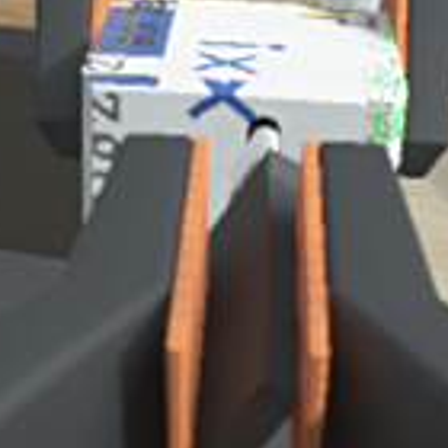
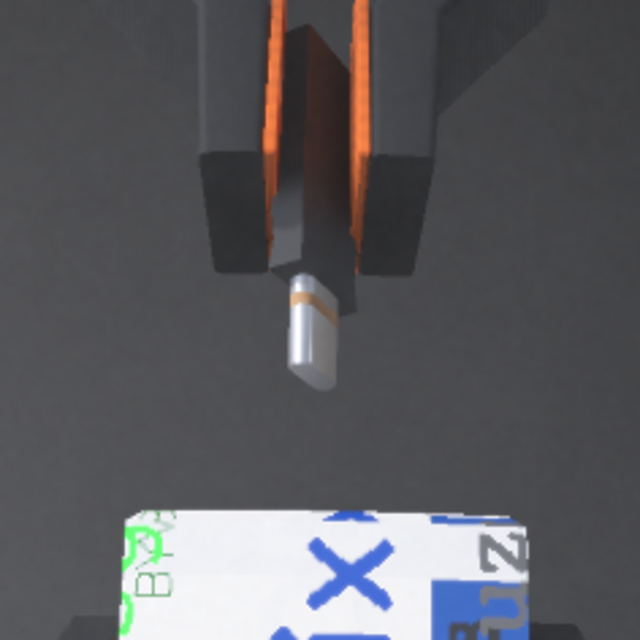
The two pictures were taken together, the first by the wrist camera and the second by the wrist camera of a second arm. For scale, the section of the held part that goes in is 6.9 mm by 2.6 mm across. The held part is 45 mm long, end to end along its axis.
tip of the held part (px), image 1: (254, 154)
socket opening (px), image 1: (262, 148)
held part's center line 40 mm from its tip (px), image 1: (243, 398)
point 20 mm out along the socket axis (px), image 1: (259, 231)
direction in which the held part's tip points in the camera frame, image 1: [0.02, -0.55, 0.83]
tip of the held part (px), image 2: (312, 376)
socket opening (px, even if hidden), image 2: (300, 529)
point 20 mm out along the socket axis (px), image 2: (304, 350)
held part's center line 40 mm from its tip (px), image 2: (319, 83)
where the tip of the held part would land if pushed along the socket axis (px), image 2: (309, 512)
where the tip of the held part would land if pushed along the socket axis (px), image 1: (256, 101)
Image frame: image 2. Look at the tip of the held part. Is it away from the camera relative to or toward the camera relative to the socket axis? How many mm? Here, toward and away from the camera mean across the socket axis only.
toward, 5.9 mm
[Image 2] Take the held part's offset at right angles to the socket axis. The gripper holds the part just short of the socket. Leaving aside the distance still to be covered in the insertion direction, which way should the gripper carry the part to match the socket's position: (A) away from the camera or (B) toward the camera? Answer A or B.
A
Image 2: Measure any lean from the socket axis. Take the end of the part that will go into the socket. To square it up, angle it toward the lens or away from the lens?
Away from the lens
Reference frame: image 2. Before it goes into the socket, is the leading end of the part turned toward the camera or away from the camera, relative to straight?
toward
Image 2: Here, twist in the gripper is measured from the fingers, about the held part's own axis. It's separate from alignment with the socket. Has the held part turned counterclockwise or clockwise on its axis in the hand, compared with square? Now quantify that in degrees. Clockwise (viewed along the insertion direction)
clockwise, 30°
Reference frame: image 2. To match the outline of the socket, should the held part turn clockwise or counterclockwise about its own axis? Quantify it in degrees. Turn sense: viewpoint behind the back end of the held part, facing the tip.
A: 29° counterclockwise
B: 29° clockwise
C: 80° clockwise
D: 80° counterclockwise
A
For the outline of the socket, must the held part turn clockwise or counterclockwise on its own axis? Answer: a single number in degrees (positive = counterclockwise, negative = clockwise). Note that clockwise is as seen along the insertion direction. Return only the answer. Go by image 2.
29
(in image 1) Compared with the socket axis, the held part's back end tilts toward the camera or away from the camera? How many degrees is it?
away, 2°
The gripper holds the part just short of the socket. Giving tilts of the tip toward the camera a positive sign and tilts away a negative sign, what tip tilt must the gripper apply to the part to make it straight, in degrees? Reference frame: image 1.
-2°
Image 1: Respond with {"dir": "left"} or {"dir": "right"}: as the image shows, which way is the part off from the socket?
{"dir": "left"}
